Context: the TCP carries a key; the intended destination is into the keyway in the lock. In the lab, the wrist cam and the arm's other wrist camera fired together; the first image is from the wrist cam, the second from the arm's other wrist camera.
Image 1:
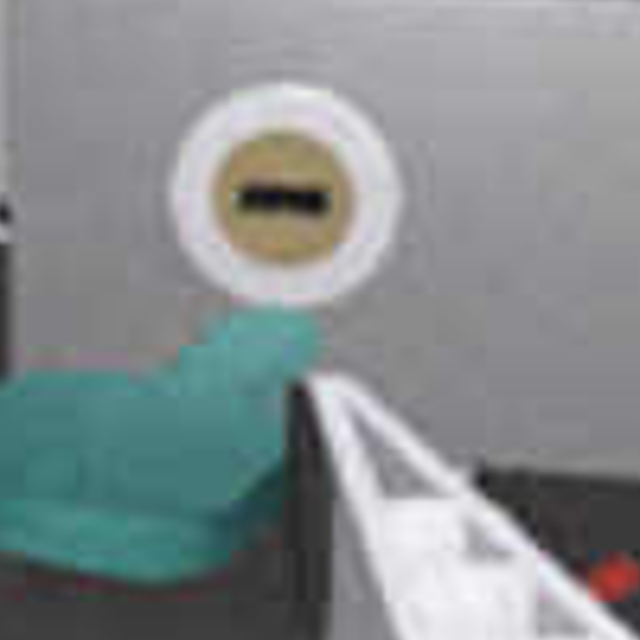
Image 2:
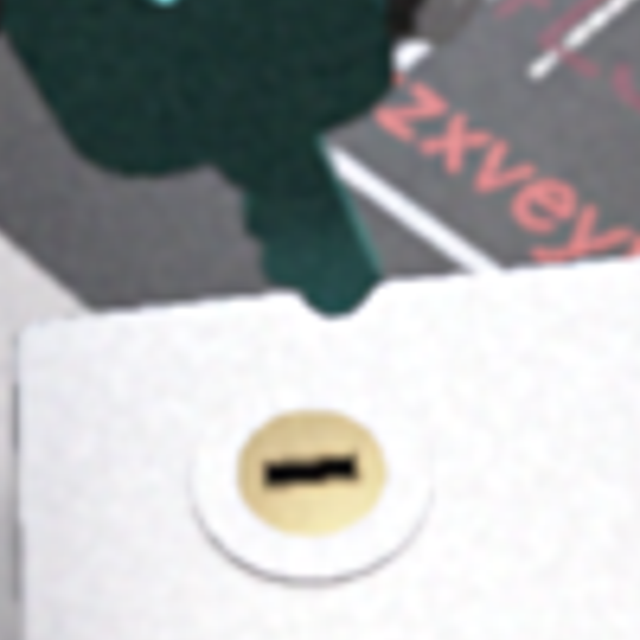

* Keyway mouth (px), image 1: [283, 199]
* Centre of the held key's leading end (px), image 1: [283, 321]
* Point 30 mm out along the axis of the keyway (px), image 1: [247, 304]
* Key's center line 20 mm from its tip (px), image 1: [190, 396]
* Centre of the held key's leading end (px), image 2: [340, 306]
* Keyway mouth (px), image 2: [310, 471]
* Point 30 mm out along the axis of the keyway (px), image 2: [300, 288]
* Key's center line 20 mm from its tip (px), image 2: [265, 156]
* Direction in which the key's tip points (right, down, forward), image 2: [0.42, 0.50, 0.76]
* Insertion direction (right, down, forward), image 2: [0.18, 0.51, 0.84]
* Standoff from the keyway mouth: 29.1 mm
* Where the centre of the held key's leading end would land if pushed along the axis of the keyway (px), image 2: [345, 483]
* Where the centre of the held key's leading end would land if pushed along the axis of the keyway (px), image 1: [313, 216]
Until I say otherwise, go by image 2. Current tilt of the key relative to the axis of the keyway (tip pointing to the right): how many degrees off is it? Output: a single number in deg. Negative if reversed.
15
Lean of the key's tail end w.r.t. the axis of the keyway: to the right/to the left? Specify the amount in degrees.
Left, 15 deg
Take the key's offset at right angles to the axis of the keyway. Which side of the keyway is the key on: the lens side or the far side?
the lens side
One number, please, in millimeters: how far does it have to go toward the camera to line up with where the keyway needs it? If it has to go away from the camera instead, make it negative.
-1.4 mm
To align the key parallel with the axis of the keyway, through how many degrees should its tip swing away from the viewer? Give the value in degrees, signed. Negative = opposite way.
2
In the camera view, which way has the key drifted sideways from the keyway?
To the right
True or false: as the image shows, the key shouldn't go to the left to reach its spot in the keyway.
False
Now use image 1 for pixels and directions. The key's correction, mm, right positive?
-3.3 mm
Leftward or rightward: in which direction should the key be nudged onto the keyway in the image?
Leftward
